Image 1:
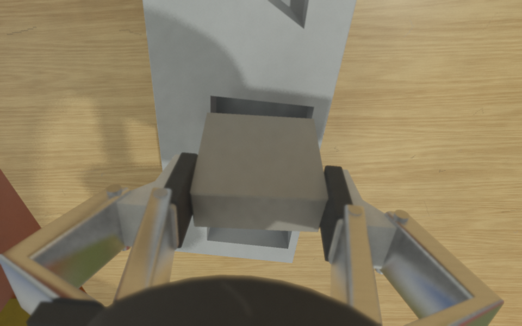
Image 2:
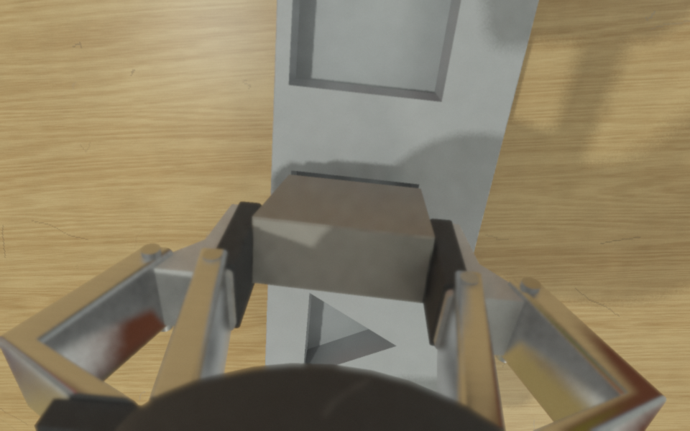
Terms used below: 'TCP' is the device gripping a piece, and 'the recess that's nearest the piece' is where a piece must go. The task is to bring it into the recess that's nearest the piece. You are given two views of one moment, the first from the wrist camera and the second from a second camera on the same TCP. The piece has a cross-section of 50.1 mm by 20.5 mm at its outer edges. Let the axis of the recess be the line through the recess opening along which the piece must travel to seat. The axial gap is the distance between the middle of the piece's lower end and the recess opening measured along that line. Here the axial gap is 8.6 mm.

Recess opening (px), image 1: (260, 120)
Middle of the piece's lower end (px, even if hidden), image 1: (259, 132)
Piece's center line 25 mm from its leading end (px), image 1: (258, 167)
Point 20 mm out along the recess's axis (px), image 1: (257, 142)
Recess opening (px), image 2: (352, 202)
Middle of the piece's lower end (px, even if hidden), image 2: (352, 206)
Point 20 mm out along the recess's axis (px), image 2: (351, 223)
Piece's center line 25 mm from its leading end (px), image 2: (346, 229)
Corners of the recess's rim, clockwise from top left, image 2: (291, 170), (419, 184), (410, 232), (288, 218)
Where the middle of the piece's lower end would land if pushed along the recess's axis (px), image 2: (352, 198)
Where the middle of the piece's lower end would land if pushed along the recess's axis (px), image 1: (260, 123)
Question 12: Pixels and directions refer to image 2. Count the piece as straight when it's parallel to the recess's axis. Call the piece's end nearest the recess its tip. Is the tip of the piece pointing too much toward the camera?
No
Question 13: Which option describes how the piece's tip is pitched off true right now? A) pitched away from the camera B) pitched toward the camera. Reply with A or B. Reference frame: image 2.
A
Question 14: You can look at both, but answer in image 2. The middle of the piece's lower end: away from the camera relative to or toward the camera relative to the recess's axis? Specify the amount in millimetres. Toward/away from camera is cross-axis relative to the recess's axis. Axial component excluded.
1.7 mm toward
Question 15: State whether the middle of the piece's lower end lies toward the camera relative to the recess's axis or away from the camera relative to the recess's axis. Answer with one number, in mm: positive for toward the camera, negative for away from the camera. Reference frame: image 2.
1.7
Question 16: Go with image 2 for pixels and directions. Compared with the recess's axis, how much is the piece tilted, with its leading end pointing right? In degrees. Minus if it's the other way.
3
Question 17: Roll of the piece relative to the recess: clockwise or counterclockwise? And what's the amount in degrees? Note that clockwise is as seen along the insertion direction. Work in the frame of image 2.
1° counterclockwise
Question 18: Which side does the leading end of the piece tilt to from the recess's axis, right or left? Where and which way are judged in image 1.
Left
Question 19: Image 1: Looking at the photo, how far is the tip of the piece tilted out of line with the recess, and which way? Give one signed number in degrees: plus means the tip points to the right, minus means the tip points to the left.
-3°
